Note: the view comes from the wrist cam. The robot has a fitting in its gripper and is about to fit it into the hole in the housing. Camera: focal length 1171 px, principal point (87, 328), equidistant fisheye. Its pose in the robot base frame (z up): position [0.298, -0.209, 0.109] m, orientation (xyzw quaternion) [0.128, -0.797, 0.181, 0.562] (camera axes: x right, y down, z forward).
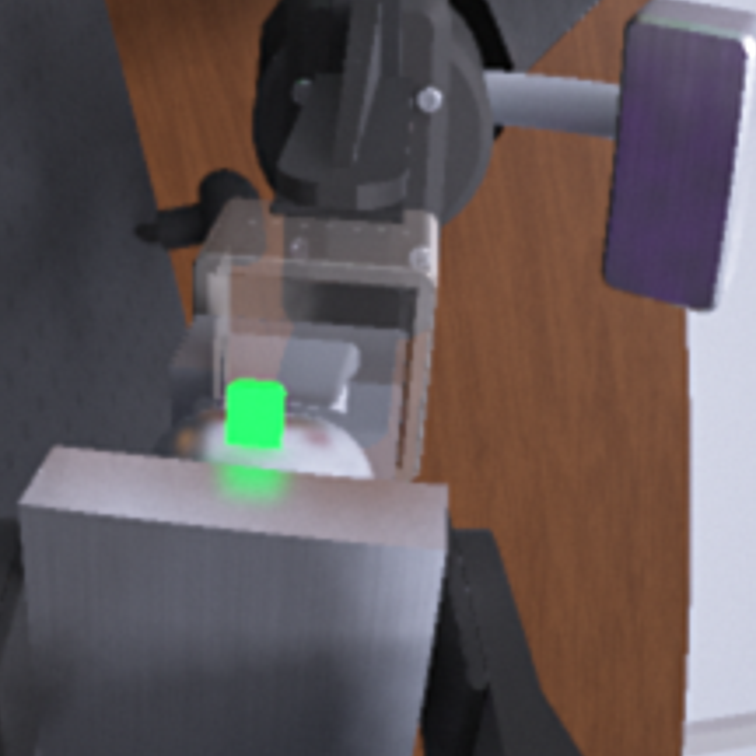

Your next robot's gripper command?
It's lined up and straight, so slide it straight in.
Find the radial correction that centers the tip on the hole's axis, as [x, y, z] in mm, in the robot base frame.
[0.0, 0.0, 0.1]
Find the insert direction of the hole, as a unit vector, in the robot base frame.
[-0.67, -0.74, 0.05]
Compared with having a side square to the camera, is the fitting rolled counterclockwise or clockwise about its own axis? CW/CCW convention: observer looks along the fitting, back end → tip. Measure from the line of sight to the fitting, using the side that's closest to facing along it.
counterclockwise
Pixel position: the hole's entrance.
(308, 374)
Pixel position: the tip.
(298, 411)
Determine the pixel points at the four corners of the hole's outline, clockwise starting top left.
(213, 276), (412, 291), (397, 466), (212, 449)
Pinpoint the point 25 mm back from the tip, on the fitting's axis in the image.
(269, 519)
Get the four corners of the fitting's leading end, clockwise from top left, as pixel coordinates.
(203, 315), (402, 330), (386, 503), (202, 484)
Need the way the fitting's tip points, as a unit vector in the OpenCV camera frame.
[0.28, -0.40, 0.87]
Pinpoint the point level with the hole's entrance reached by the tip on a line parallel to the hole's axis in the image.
(307, 373)
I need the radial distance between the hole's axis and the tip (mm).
0
